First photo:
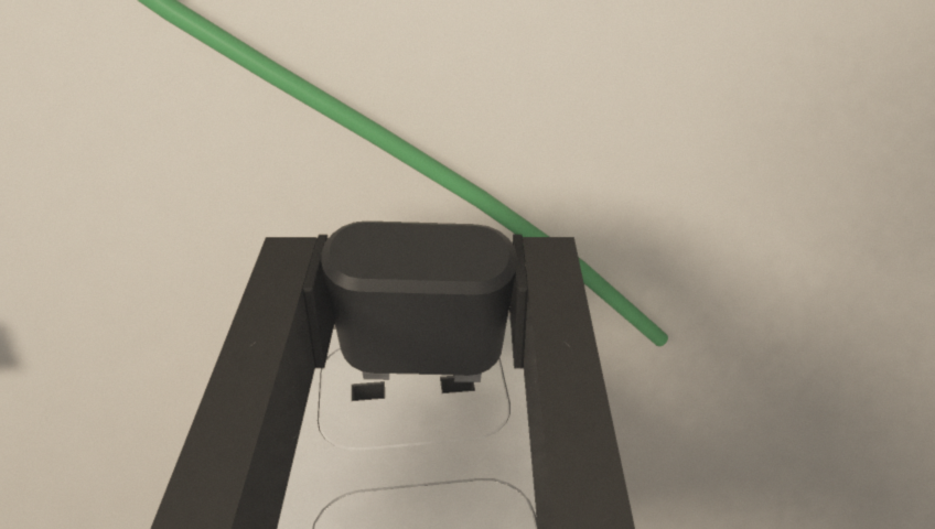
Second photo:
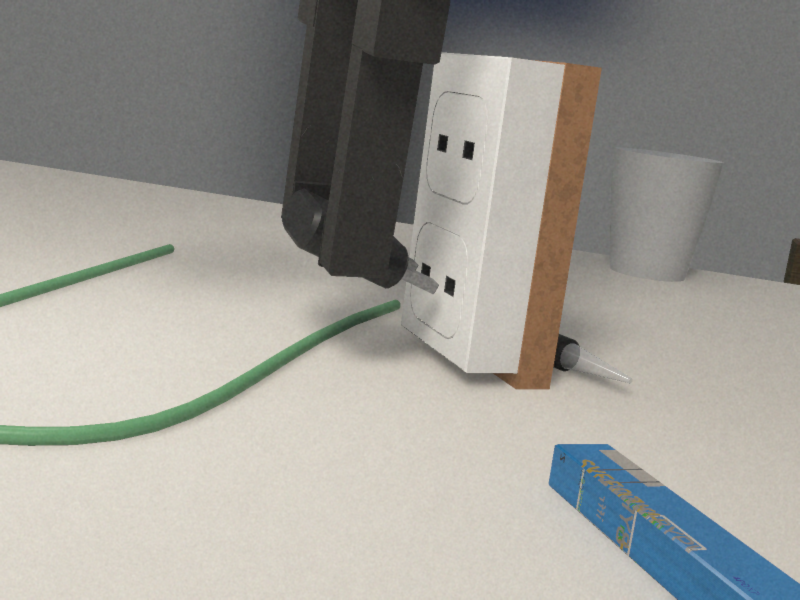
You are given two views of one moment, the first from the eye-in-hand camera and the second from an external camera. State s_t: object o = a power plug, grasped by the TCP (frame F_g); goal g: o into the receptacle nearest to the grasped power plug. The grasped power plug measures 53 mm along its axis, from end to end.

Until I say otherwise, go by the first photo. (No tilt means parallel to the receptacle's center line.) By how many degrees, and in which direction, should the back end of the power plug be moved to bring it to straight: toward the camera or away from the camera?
21°, away from the camera
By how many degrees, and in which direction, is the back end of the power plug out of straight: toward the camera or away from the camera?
21°, toward the camera
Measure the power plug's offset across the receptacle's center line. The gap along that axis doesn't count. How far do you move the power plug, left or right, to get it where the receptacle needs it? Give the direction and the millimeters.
2.5 mm left
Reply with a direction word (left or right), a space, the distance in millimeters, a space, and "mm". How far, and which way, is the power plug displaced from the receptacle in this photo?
right 2.5 mm
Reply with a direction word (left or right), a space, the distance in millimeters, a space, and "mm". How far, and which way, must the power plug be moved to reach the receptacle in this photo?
left 2.5 mm
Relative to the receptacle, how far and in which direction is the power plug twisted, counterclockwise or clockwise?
It's twisted 7° clockwise.
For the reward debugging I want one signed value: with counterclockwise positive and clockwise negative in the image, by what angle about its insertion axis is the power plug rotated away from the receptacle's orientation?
-7°
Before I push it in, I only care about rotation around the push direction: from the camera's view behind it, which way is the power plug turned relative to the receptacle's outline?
Clockwise
